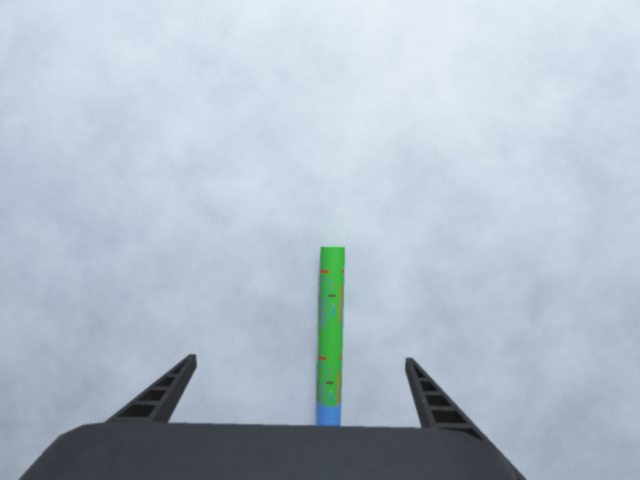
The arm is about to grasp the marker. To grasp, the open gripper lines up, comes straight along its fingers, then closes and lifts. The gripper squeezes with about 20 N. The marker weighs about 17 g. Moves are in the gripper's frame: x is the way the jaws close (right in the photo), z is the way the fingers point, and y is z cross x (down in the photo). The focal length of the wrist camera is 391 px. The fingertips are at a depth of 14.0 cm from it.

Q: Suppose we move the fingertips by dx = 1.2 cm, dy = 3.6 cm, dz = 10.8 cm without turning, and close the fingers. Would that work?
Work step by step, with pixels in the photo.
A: Open fingertips: (273, 316) and (388, 318)
Their height above the table: 0.7 cm
Way in: clear.
The fingers overlap it by 1.0 cm from their tips.
Width at the pads: 1.5 cm
Once gripped, the pads press on it head-on.
Weight: about 17 g
Center of mass: (330, 355)
The pads can hold that.
Answer: Yes.

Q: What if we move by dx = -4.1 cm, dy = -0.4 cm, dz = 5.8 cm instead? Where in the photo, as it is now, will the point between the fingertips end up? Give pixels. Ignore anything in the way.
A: (227, 287)

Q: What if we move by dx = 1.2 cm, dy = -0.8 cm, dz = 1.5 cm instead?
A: (332, 322)
